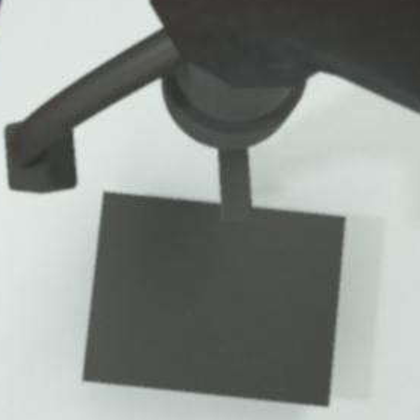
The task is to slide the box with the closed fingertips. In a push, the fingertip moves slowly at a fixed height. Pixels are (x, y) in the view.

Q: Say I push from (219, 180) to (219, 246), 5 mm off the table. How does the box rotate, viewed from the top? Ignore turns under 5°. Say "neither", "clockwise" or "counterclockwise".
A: neither
